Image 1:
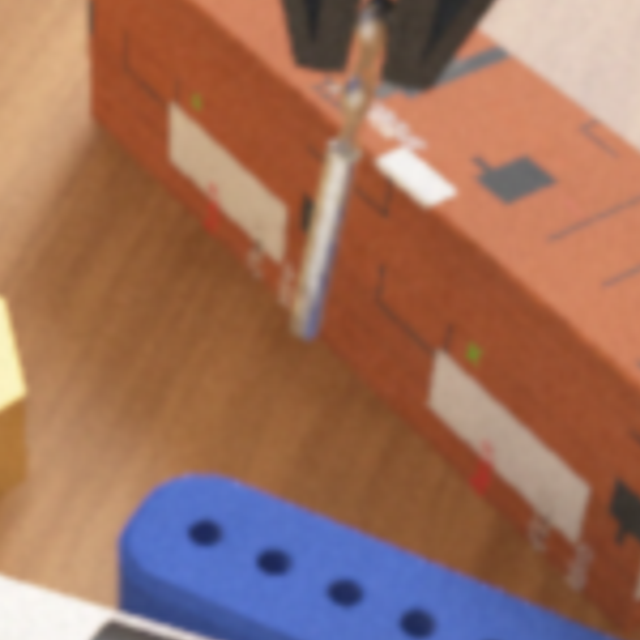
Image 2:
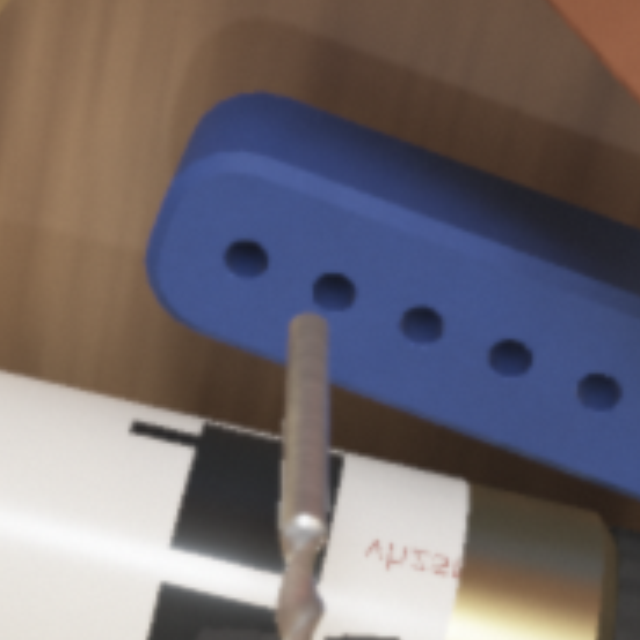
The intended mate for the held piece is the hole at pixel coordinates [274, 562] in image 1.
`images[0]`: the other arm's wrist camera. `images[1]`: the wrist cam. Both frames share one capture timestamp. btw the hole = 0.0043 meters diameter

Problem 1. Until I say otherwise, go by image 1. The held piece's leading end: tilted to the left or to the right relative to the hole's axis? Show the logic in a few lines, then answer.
Leading end at (304, 328)
30 mm back along its center line: (347, 136)
If it were straight, that would be at (323, 114)
The difference has a component of 26.0 px to the right
At about 9.94 px/mm, that's 26.0 / 9.94 = 2.6 mm
Its tail end leans asin(2.6 / 30) = 5° that way, so its leading end points to the left
Answer: Left
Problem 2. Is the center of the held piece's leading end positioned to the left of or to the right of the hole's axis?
Right
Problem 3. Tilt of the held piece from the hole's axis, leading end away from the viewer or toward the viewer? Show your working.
Leading end at (304, 328)
30 mm back along its center line: (347, 136)
If it were straight, that would be at (323, 114)
The difference has a component of 18.7 px toward the viewer
At about 6.03 px/mm, that's 18.7 / 6.03 = 3.1 mm
Its tail end leans asin(3.1 / 30) = 6° that way, so its leading end points away from the viewer
Answer: Away
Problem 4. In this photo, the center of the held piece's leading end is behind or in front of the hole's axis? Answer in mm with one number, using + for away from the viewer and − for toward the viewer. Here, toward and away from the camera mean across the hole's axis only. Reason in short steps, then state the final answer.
Image 1: leading end at (304, 328), hole at (274, 562)
Image 2: leading end at (309, 328), hole at (334, 293)
Let g be the gap along the axis, d the offset away from image 1's camera, and s the offset to the right in image 1
s ≈ 1.2 mm
In image 1 it looks 26.6 mm out along the axis: 0.65 g + 0.76 d = 26.6
In image 2 it looks 3.4 mm out along the axis: 0.45 g - 0.86 d - 0.22 s = 3.4
Solving: g = 28.5 mm, d = 10.6 mm
Answer: 10.6
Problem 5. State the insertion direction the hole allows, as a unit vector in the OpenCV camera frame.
[0.05, 0.69, 0.73]
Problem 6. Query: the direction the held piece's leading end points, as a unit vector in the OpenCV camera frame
[-0.02, 0.60, 0.80]
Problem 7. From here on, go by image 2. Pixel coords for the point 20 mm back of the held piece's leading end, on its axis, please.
(305, 469)
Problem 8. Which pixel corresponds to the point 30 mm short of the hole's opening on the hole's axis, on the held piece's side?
(300, 445)
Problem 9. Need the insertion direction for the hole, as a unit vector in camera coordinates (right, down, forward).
[0.18, -0.40, 0.90]
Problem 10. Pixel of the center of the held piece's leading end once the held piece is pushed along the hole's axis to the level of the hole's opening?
(340, 195)
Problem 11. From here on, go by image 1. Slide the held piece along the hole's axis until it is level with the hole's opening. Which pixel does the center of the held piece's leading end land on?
(290, 497)
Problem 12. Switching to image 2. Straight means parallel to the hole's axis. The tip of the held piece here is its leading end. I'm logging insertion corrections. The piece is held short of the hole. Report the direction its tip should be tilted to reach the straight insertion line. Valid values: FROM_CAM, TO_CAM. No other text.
FROM_CAM
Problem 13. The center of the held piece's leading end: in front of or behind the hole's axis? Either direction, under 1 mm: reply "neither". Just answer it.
In front
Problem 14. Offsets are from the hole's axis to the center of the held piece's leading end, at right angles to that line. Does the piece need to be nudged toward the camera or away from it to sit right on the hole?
Away from it
